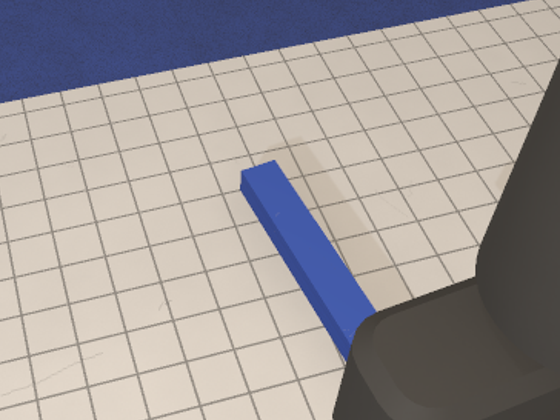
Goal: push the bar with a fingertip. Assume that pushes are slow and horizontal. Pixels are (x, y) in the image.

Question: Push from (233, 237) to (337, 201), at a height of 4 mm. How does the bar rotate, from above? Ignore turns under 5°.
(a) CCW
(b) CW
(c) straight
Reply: b
